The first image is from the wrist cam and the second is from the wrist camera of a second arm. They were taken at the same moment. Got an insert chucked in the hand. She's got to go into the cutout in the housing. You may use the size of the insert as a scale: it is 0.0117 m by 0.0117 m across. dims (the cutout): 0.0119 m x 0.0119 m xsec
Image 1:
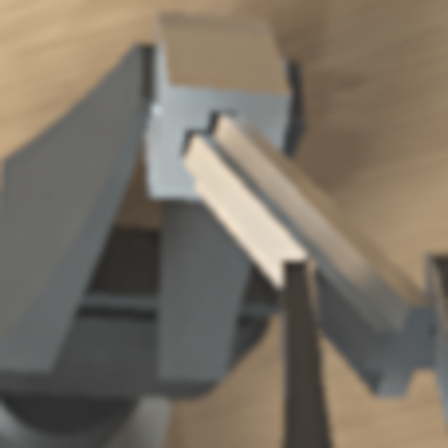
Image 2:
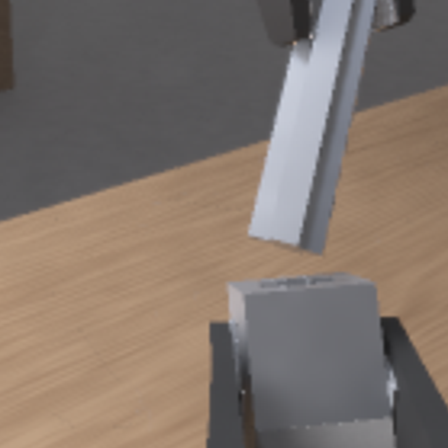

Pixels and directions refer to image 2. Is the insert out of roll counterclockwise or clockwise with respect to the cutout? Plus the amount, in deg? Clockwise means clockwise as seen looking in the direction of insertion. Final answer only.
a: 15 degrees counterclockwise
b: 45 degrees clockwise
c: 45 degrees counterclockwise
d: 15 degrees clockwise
d

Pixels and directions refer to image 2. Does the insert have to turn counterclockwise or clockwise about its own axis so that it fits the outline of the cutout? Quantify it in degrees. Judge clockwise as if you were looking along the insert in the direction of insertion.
Counterclockwise, 15 degrees

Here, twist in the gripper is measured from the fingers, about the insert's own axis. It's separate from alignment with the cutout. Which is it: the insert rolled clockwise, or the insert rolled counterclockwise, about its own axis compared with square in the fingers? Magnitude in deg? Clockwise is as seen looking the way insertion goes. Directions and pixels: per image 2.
Clockwise, 25 degrees

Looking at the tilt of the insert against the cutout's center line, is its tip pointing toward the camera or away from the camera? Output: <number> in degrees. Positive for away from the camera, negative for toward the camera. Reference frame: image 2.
-9

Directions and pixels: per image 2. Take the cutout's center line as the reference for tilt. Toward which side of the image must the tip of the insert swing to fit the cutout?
Right

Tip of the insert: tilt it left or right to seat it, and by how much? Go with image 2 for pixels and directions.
Right by 19°

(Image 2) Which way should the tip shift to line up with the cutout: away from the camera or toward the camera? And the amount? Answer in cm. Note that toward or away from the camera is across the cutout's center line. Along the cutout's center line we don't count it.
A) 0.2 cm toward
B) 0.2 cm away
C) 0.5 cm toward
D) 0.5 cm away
A
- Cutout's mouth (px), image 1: (220,145)
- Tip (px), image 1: (221,153)
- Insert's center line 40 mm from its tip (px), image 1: (372,314)
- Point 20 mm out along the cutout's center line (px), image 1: (237,229)
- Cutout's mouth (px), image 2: (297,282)
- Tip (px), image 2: (285,246)
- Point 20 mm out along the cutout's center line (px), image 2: (283,150)
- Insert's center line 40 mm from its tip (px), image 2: (338,12)
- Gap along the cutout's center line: 0.5 cm
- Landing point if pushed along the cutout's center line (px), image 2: (289,281)
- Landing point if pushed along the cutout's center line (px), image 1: (217,133)
